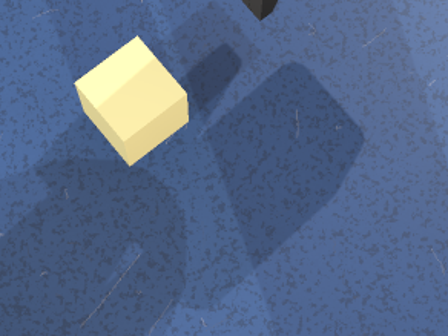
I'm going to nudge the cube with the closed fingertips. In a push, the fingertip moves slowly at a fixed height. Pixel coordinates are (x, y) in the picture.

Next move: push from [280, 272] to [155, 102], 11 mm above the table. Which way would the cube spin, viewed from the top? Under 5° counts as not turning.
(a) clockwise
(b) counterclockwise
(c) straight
b
